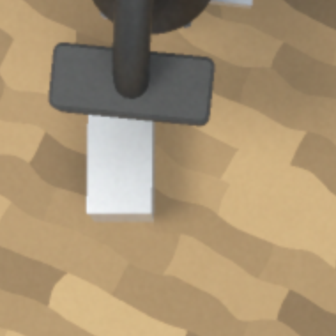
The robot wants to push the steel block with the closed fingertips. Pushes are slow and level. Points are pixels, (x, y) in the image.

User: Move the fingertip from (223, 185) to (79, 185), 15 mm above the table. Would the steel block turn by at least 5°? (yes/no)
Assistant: yes
